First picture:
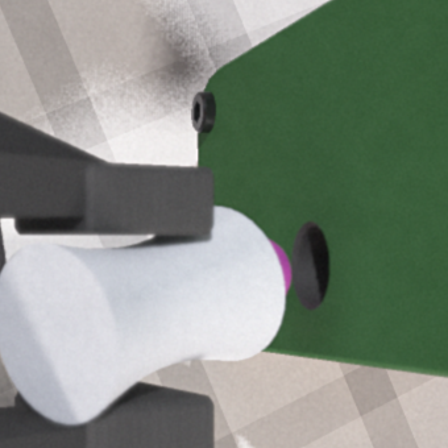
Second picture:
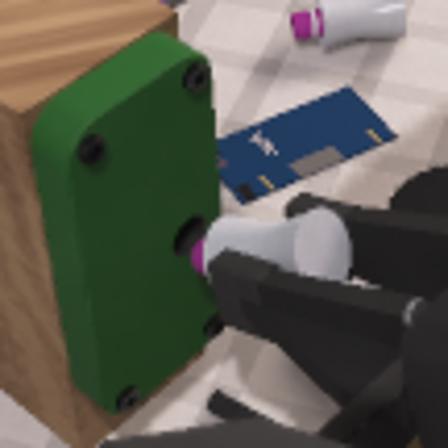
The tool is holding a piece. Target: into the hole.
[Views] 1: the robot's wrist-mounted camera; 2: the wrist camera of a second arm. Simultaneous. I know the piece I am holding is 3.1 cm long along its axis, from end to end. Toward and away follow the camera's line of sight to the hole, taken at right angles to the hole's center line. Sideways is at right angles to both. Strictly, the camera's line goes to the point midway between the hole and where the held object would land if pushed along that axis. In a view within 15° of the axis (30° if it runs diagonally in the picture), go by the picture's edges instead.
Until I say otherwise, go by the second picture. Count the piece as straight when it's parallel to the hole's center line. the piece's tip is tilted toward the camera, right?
no
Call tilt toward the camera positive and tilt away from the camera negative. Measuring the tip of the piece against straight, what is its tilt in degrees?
-20°
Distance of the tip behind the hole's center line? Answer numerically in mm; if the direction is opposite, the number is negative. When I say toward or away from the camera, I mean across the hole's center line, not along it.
4
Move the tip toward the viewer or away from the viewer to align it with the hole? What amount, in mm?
toward, 4 mm
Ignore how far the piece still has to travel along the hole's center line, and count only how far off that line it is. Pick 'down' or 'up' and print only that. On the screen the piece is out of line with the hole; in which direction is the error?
down
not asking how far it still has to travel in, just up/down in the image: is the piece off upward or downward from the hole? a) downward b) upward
a
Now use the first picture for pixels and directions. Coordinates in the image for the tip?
[264, 270]
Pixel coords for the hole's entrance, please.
[310, 265]
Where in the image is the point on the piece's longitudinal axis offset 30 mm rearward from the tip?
[61, 331]
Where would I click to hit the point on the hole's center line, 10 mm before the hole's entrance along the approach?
[220, 266]
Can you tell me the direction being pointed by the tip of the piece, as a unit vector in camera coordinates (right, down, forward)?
[0.70, -0.16, 0.69]
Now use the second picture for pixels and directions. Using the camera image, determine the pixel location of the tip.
[204, 257]
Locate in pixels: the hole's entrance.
[189, 235]
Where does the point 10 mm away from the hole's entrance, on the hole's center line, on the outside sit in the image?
[226, 259]
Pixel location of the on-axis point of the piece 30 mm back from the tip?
[318, 252]
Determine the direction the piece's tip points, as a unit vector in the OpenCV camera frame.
[-0.72, 0.11, 0.68]
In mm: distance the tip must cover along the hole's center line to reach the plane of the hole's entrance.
3 mm
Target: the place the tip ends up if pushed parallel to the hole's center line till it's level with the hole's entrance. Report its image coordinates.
[192, 250]
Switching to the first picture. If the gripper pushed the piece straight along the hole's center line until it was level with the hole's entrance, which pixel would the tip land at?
[292, 270]
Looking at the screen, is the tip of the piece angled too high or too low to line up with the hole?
Too high
